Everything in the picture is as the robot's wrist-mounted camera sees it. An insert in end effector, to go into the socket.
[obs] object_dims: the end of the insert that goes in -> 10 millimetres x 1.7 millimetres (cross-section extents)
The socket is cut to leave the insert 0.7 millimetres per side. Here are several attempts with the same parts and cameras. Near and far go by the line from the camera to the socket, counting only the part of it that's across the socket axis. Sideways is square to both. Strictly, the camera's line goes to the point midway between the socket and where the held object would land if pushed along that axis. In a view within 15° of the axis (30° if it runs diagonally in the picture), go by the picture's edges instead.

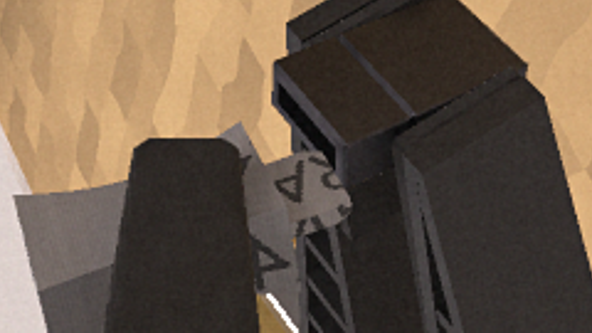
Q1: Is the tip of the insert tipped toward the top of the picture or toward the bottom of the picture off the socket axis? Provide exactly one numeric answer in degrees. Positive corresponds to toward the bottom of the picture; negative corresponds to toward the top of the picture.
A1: +5
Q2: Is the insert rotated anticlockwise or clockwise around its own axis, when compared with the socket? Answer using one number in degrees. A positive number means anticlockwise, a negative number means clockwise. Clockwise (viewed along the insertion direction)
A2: +13

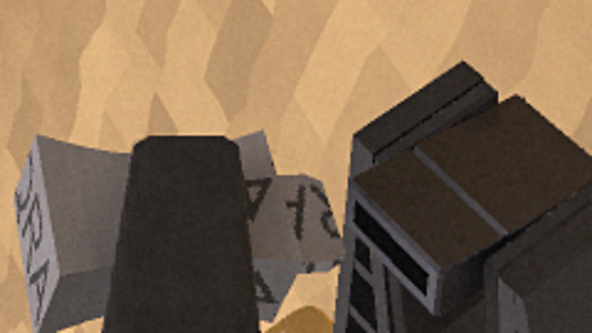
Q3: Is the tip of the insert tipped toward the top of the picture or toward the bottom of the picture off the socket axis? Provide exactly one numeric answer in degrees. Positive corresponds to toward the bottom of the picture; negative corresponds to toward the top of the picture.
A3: +21
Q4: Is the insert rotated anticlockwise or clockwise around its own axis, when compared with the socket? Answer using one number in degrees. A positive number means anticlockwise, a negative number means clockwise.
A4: -12

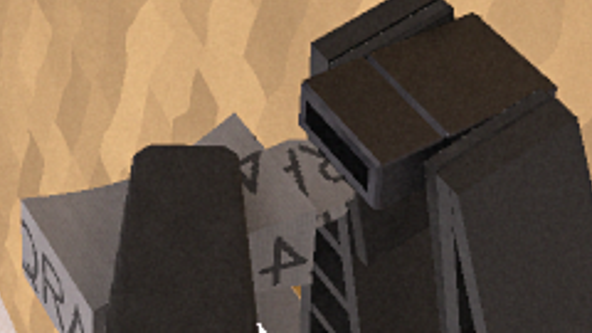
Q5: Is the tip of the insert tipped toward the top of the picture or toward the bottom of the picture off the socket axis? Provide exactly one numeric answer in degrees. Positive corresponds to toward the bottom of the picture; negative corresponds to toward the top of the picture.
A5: 0
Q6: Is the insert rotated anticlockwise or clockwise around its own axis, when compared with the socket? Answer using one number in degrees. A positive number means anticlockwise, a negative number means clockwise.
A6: 0

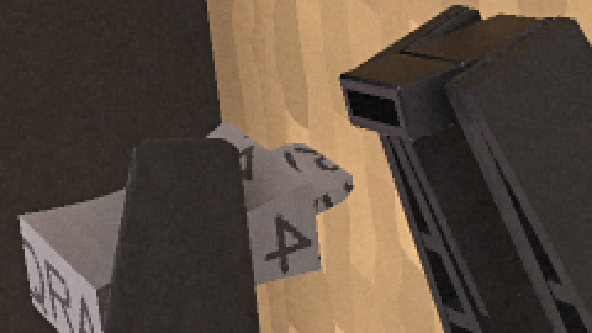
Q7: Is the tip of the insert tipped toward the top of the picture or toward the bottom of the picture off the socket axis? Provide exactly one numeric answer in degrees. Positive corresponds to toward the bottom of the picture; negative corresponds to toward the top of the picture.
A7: -4
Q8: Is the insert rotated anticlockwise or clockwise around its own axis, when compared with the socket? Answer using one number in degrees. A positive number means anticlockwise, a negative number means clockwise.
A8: -18

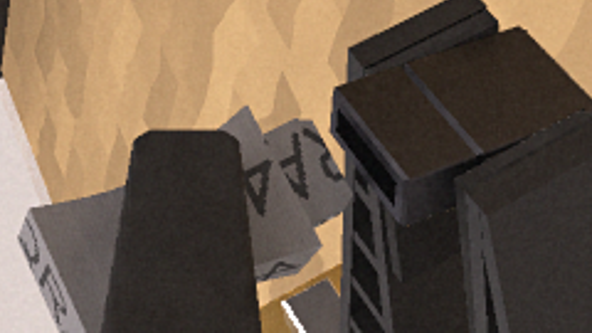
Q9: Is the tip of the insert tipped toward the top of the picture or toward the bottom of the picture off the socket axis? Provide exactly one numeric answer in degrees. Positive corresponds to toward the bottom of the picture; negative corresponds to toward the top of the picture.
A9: -7
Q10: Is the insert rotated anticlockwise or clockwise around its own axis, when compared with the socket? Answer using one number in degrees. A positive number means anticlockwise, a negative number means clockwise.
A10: -29

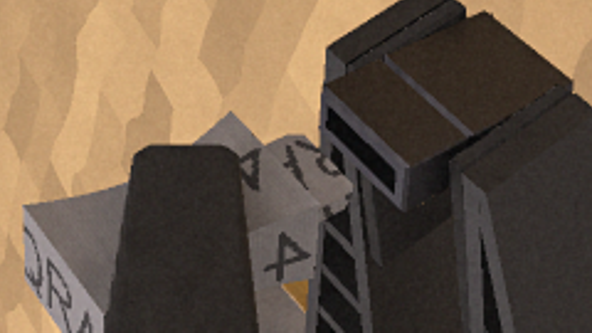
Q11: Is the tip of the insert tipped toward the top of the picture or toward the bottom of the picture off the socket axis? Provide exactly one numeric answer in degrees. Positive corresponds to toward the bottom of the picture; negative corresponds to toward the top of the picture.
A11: 0
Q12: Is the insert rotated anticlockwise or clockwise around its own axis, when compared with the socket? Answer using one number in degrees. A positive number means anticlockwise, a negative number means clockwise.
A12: 0

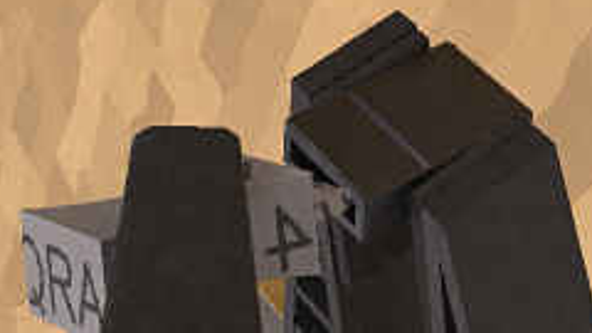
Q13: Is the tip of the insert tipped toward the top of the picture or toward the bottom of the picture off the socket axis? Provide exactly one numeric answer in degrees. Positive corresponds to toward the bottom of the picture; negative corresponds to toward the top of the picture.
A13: +7
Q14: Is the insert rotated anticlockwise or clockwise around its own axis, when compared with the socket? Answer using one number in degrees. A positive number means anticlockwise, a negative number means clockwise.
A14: +28

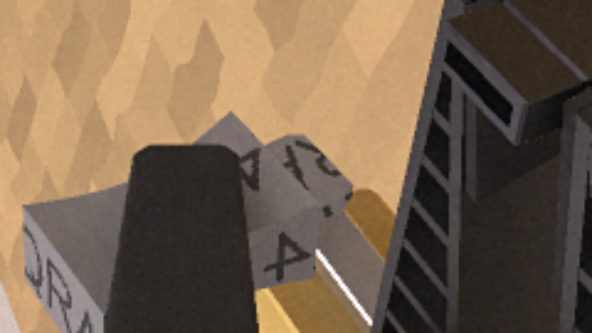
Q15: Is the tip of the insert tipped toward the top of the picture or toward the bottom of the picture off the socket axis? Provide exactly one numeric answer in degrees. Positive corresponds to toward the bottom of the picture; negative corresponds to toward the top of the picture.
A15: -4
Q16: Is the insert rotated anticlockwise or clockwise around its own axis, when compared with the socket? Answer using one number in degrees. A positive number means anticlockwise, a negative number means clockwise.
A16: +3
